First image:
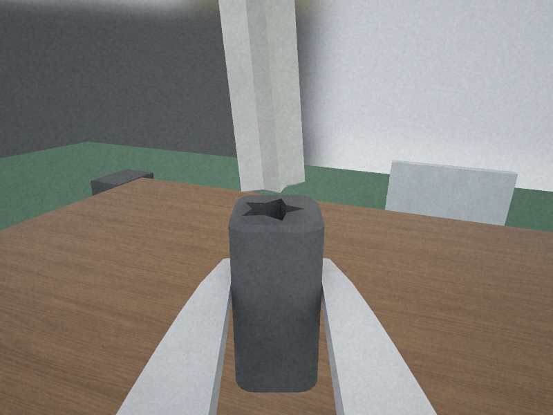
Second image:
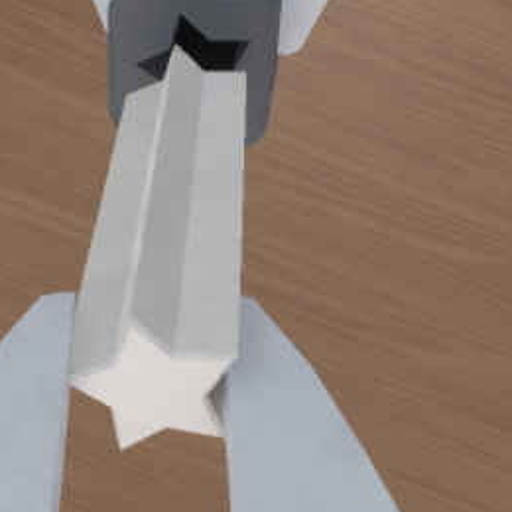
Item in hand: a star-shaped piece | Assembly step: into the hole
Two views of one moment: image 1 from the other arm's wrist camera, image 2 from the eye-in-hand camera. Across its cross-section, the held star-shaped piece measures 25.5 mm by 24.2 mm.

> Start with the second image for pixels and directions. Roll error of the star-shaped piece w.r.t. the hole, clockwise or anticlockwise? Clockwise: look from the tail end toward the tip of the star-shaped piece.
Clockwise
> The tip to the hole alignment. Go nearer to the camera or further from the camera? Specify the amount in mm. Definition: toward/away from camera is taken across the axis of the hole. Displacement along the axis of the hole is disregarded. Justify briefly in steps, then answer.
The second image: tip at (190, 99), hole at (197, 70)
The first image: tip at (271, 185), hole at (271, 208)
Let g be the gap along the axis, d the offset away from the second image's camera, and s the offset to the right in the second image
s ≈ 0.5 mm
In the second image it looks 6.2 mm out along the axis: 0.46 g + 0.89 d = 6.2
In the first image it looks 9.2 mm out along the axis: 0.94 g + 0.32 d + 0.08 s = 9.2
Solving: g = 8.9 mm, d = 2.3 mm
So: Nearer, 2.3 mm
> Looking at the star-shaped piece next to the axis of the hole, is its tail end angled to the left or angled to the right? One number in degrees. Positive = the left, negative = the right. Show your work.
Tip at (190, 99)
50 mm back along its center line: (173, 237)
If it were straight, that would be at (149, 236)
The difference has a component of 23.4 px to the right
At about 5.93 px/mm, that's 23.4 / 5.93 = 3.9 mm
Its tail end leans asin(3.9 / 50) = 4° that way, so its tip points to the left
So: -4
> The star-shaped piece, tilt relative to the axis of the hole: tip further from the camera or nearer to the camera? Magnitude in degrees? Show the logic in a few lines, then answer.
Tip at (190, 99)
50 mm back along its center line: (173, 237)
If it were straight, that would be at (149, 236)
The difference has a component of 5.9 px nearer to the camera
At about 4.77 px/mm, that's 5.9 / 4.77 = 1.2 mm
Its tail end leans asin(1.2 / 50) = 1° that way, so its tip points further from the camera
So: Further, 1 degree
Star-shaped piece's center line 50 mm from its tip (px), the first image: (258, 48)
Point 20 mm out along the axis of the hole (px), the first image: (270, 159)
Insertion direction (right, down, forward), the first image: [0.00, 0.94, 0.33]
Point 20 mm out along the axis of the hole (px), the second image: (183, 114)
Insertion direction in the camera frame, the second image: [0.18, -0.53, 0.83]
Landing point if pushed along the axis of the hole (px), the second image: (196, 80)
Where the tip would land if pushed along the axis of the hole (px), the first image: (271, 206)
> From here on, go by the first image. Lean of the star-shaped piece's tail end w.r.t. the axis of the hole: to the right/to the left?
Left
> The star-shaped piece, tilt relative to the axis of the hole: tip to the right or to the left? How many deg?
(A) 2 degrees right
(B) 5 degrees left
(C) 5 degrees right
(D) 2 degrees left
C
